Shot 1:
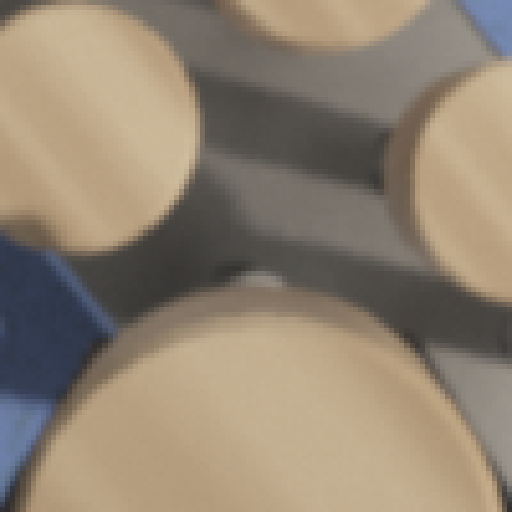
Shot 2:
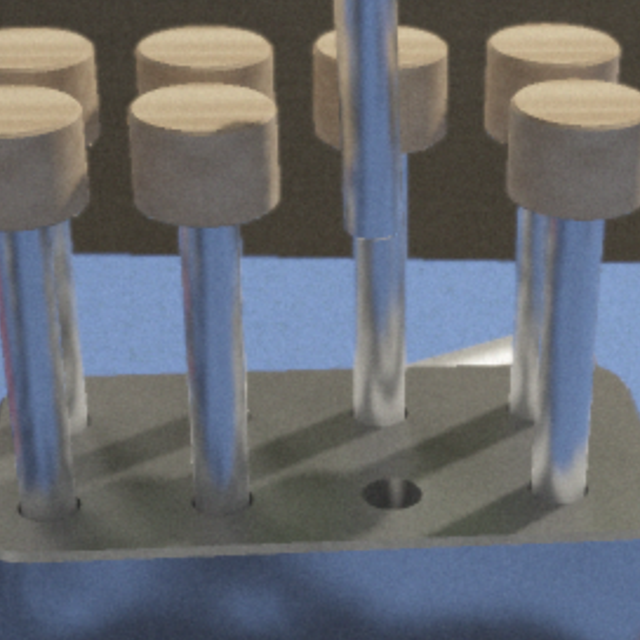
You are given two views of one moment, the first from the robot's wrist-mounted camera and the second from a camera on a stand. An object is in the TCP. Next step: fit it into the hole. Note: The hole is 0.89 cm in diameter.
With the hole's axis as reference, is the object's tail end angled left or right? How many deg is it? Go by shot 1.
4° left
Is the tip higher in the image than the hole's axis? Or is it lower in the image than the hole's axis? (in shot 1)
higher
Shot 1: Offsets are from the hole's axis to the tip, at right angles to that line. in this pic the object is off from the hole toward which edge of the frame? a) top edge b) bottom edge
a
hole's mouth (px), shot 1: (234, 302)
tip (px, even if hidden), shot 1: (254, 319)
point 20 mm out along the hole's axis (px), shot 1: (245, 323)
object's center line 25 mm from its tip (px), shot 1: (255, 359)
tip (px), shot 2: (374, 229)
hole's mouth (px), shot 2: (391, 493)
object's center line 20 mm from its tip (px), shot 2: (368, 87)
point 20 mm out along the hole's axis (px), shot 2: (392, 371)
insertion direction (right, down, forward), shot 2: [-0.03, 0.85, 0.53]
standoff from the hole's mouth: 40.9 mm
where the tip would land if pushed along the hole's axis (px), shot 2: (373, 489)
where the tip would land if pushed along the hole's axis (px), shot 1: (230, 276)
